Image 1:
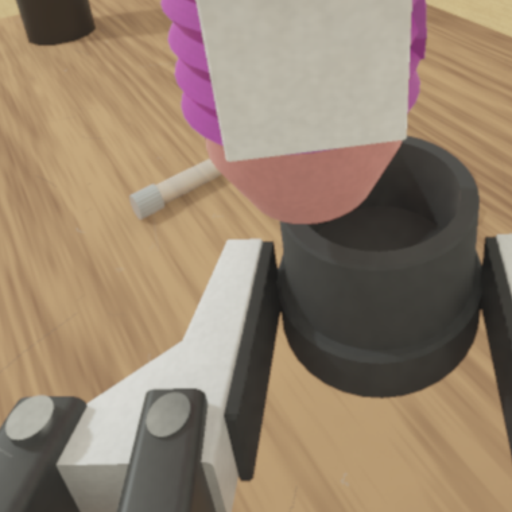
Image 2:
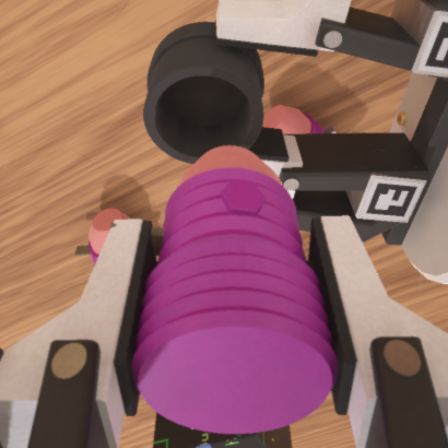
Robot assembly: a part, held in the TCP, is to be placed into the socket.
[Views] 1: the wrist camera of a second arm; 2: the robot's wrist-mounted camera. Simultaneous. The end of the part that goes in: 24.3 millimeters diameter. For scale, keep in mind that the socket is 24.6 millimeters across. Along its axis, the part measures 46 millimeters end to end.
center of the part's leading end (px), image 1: (311, 178)
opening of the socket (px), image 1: (378, 188)
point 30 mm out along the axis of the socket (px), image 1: (374, 2)
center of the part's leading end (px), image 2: (229, 172)
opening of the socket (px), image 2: (203, 118)
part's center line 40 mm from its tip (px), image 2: (233, 342)
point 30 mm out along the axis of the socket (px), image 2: (197, 210)
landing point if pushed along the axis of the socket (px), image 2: (228, 150)
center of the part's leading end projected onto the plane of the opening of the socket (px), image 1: (315, 227)
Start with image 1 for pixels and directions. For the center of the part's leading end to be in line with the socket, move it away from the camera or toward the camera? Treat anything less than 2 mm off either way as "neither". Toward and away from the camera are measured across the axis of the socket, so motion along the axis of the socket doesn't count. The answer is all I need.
away
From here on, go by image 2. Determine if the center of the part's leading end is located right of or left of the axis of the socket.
right
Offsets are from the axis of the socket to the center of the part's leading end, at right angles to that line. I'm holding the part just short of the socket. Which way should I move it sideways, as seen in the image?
Left.
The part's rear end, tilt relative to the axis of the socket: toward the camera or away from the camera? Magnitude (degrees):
0°
